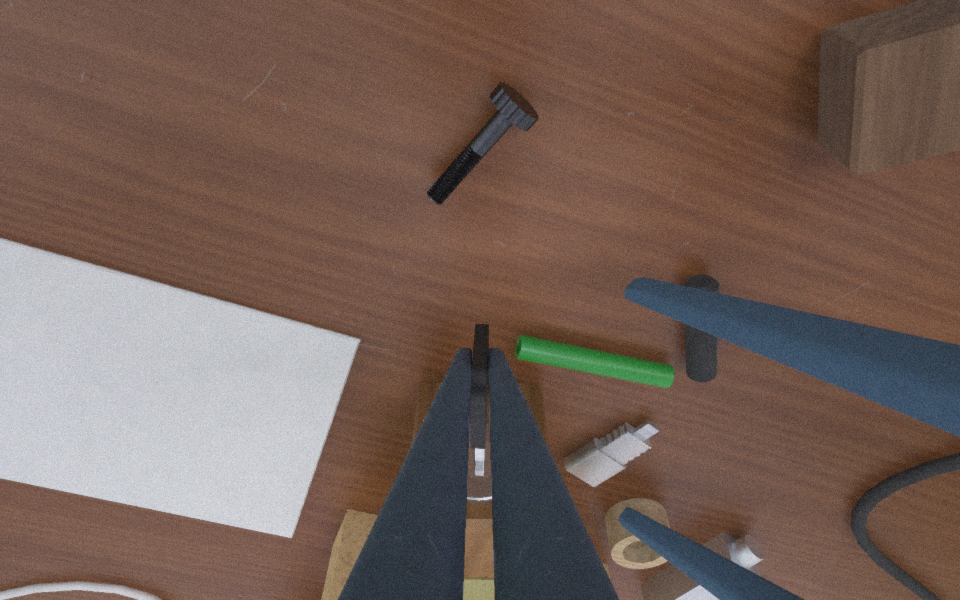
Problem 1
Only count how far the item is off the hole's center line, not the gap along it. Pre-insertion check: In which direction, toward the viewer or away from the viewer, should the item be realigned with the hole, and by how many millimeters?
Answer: Away from the viewer, 11.2 mm
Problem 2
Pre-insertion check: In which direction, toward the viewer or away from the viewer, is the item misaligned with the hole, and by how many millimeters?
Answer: Toward the viewer, 11.2 mm
